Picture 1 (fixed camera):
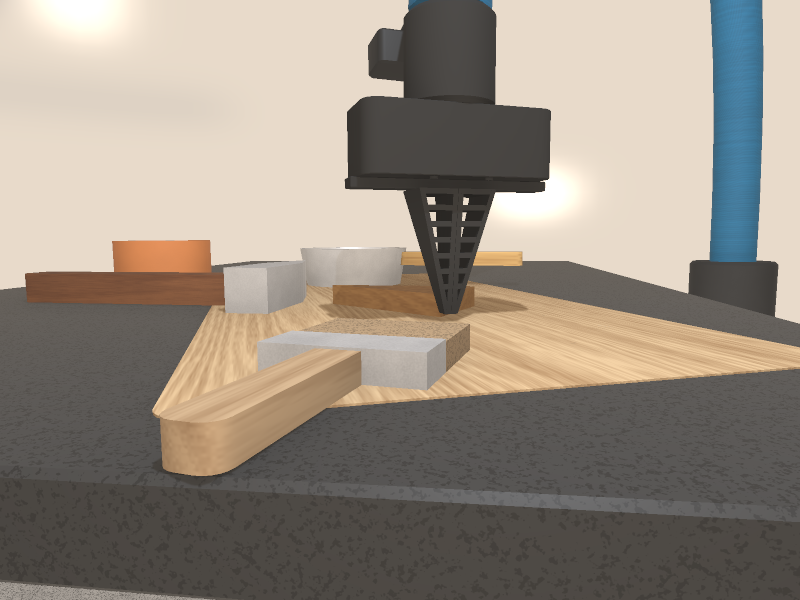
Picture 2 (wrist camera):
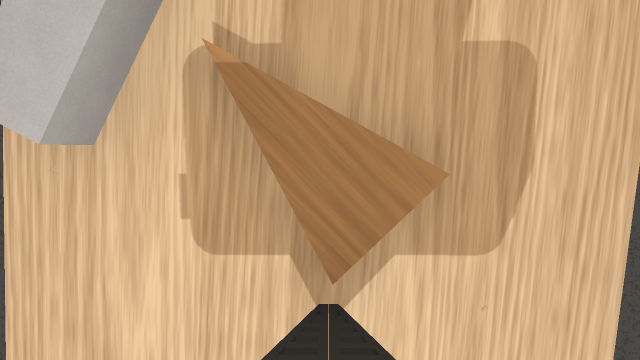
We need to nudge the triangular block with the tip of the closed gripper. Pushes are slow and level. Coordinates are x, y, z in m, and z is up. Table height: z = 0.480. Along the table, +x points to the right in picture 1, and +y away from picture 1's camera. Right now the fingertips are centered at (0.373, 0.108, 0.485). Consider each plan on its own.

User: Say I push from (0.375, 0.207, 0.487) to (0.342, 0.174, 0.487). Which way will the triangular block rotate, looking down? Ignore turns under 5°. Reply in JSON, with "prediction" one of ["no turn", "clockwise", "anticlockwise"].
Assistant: {"prediction": "anticlockwise"}

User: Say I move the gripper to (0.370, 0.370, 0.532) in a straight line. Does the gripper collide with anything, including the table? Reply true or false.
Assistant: true

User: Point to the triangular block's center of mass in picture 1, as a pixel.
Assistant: (413, 298)

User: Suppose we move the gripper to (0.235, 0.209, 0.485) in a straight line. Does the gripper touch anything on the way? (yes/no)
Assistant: yes

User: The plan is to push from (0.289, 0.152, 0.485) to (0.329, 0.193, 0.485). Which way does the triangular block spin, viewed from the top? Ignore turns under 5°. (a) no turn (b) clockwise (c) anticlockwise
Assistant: b

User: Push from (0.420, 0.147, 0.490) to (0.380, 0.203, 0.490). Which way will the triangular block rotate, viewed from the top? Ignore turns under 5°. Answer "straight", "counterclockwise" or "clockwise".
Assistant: counterclockwise
